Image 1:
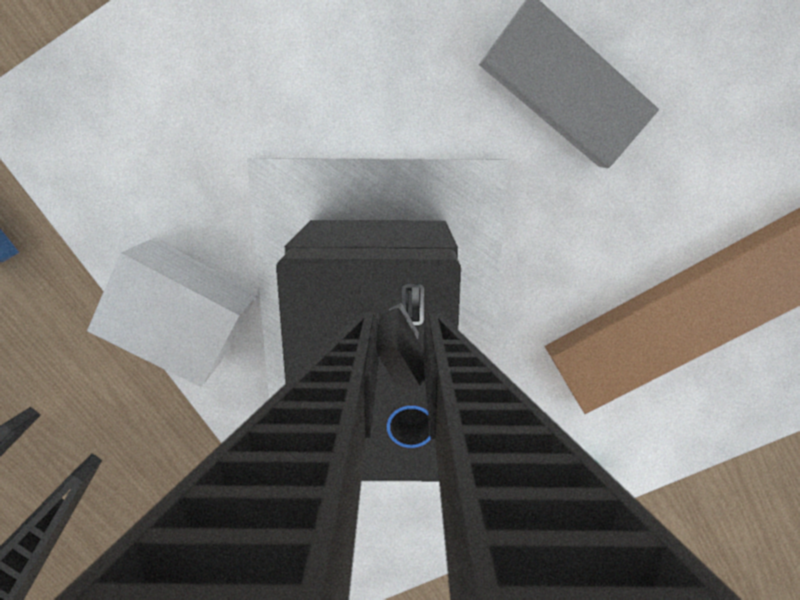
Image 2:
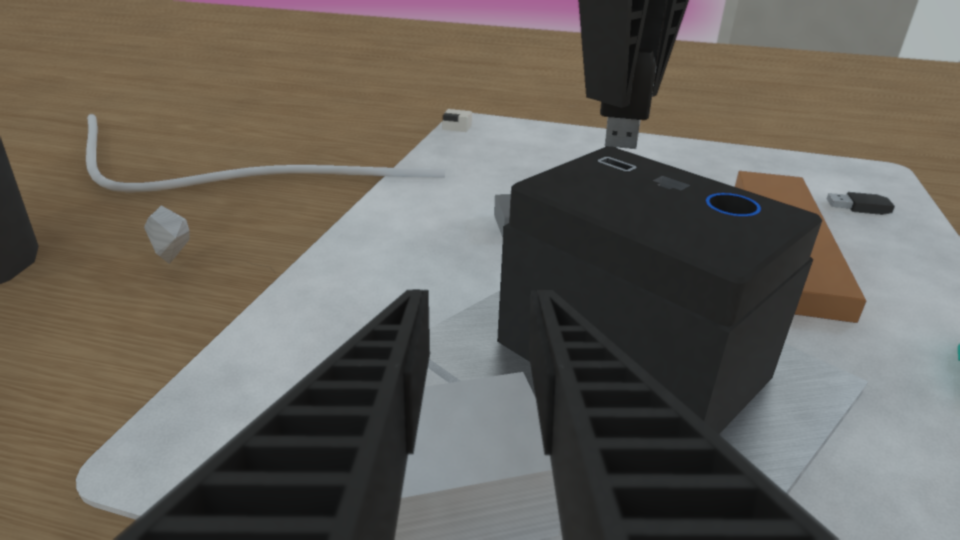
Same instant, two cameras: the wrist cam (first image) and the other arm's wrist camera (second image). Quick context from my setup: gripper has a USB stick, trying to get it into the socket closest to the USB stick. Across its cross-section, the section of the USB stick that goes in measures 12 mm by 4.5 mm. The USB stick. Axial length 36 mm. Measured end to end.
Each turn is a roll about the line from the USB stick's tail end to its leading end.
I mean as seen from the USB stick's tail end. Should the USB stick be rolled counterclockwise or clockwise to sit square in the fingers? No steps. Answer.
Clockwise
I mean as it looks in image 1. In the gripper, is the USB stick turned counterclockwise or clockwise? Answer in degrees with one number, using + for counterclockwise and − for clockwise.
+29
